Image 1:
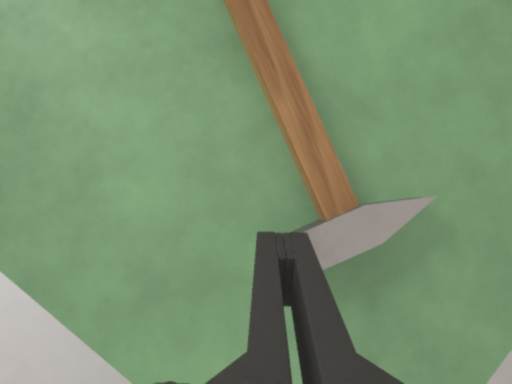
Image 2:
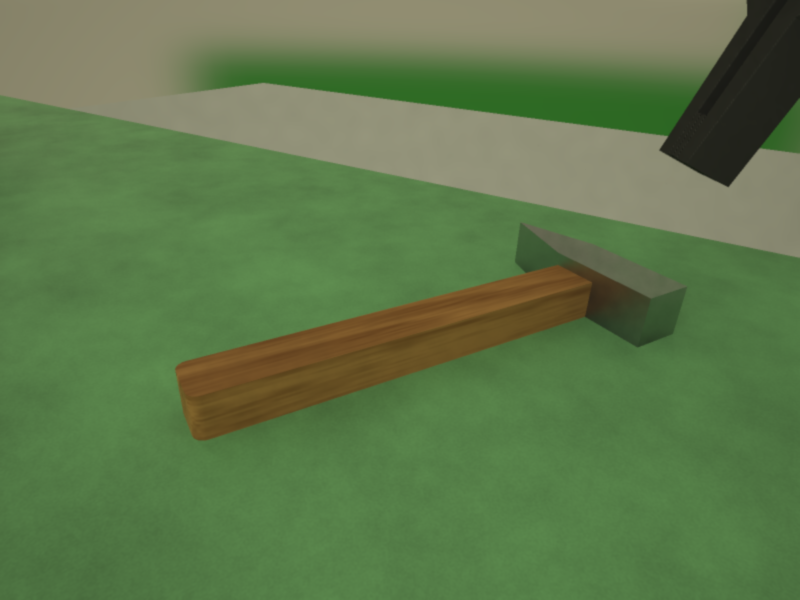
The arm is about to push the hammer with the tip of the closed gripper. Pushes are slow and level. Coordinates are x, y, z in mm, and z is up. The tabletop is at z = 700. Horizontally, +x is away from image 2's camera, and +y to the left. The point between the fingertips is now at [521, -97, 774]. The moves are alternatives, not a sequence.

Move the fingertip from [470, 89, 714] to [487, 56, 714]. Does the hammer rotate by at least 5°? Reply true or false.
false

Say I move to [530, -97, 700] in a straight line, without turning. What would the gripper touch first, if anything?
The hammer
